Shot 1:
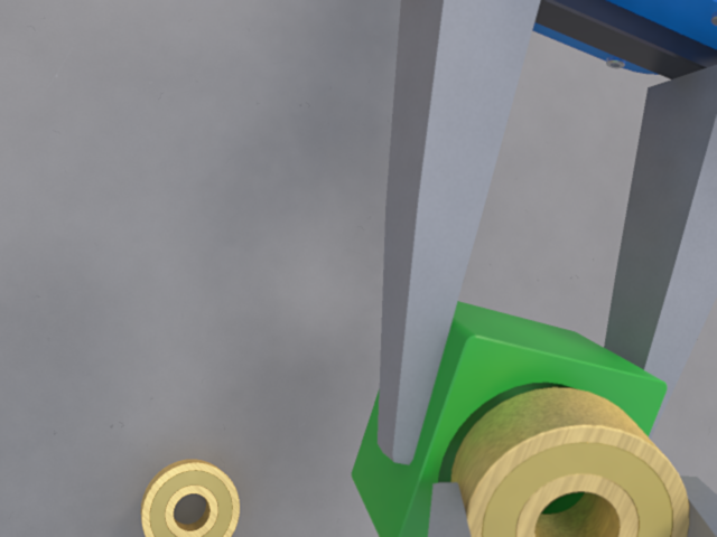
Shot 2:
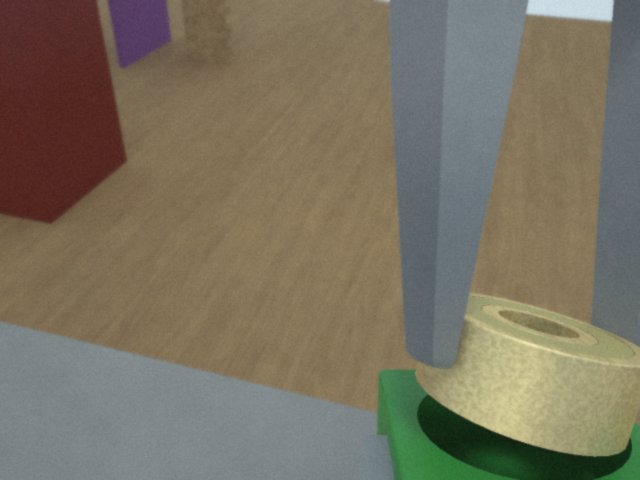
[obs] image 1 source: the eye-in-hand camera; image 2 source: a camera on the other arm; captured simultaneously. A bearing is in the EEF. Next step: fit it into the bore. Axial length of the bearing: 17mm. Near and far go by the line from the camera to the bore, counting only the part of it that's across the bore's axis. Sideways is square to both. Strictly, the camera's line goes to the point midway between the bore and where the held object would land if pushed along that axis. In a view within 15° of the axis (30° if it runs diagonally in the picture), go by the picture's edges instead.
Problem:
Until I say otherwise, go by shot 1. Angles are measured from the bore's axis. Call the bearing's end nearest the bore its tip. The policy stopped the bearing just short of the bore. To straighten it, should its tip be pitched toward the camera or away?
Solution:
Its tip should be pitched toward the camera.

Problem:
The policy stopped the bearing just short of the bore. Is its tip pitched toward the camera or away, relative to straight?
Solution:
Its tip is pitched away from the camera.

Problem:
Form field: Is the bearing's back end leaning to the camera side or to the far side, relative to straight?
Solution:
The back end leans 9° to the camera side.

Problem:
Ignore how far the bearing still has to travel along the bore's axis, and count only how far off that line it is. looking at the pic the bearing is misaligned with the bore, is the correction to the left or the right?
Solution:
to the left

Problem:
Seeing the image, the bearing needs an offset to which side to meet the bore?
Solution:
The left

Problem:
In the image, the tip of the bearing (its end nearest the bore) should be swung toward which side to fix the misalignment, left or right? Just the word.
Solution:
left

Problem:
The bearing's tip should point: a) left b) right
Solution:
a

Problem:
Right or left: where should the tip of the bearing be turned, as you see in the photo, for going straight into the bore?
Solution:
left
